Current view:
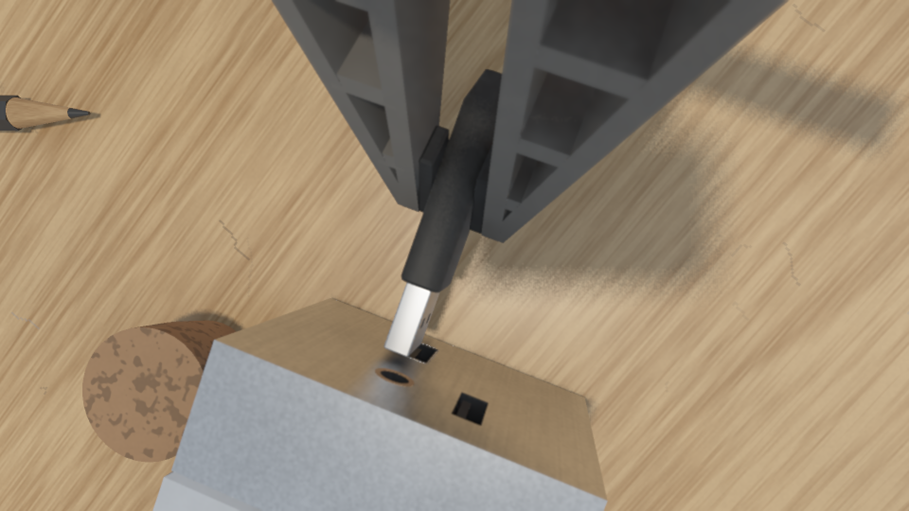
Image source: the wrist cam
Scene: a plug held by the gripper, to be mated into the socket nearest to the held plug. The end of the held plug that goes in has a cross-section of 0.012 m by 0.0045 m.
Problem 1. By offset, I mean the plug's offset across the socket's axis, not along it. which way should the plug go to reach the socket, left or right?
right
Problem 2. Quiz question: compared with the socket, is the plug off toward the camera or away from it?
Toward it
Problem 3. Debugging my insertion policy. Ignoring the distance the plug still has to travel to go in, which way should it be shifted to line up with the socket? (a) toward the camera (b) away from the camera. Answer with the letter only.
b
